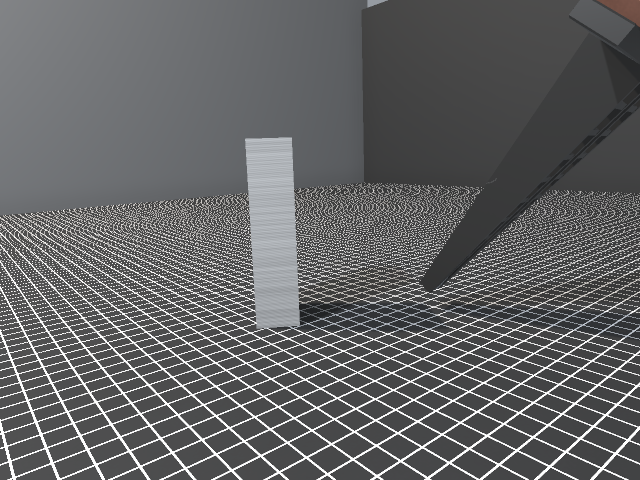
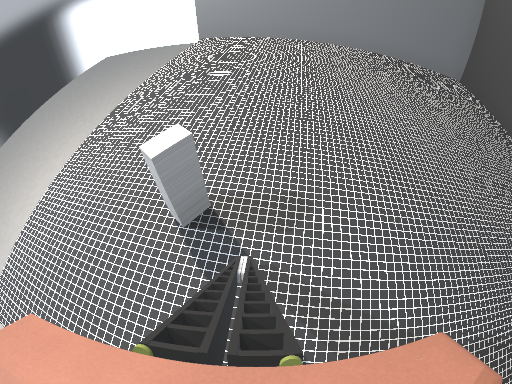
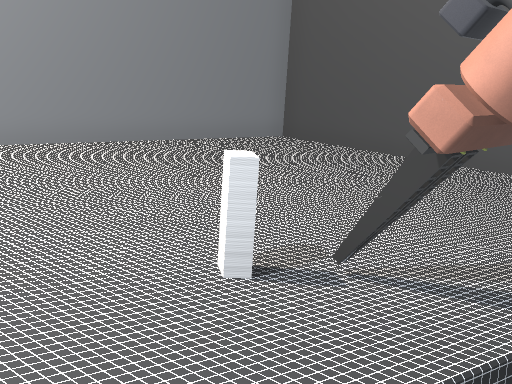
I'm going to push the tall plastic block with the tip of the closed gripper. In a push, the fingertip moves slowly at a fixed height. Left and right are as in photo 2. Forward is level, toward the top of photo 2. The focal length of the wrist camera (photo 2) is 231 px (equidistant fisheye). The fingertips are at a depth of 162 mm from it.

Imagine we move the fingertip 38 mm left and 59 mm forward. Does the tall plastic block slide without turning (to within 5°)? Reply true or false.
false
